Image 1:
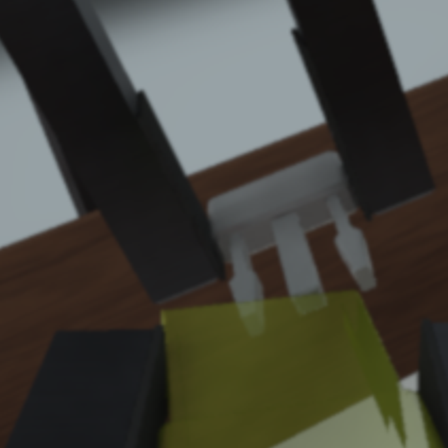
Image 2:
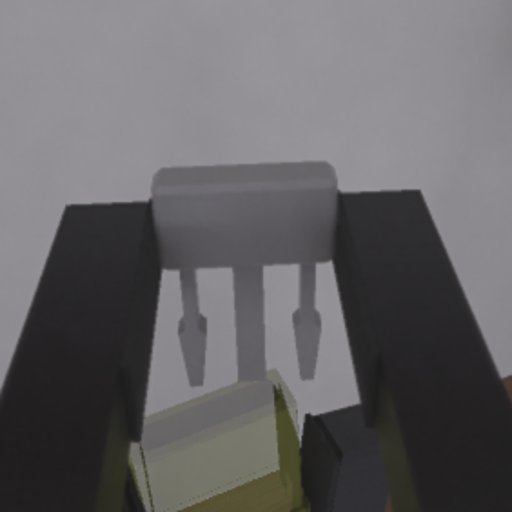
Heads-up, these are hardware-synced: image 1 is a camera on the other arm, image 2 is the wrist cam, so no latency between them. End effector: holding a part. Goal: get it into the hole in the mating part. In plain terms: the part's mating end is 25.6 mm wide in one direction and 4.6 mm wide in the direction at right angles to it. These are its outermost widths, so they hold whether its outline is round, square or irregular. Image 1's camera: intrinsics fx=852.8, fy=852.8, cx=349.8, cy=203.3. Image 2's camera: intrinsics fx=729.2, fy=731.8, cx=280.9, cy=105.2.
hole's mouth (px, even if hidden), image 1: [262, 326]
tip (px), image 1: [309, 301]
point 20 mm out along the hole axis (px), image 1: [246, 266]
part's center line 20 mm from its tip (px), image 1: [292, 243]
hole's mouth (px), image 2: [210, 413]
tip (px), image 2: [251, 373]
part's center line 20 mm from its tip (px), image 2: [248, 289]
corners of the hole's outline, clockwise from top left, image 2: [135, 428], [270, 377], [282, 398], [143, 453]
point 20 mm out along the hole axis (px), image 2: [199, 329]
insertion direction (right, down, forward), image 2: [0.05, 0.90, 0.42]
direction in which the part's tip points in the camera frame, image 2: [0.01, 0.90, 0.45]
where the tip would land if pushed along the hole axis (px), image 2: [253, 396]
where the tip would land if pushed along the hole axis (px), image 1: [316, 320]

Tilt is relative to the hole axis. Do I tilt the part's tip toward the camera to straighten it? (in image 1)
Yes.

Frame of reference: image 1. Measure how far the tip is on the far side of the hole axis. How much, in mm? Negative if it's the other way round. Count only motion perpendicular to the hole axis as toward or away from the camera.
2.2

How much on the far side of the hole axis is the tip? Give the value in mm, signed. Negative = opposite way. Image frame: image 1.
2.2

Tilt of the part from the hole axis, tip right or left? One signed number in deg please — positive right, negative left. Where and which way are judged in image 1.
-2

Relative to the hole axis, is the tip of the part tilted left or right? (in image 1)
left

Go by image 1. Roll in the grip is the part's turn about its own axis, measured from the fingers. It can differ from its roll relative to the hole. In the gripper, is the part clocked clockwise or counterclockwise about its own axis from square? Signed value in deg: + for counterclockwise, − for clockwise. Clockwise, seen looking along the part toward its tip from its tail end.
0

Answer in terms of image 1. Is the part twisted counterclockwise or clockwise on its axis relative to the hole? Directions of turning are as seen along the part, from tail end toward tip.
clockwise
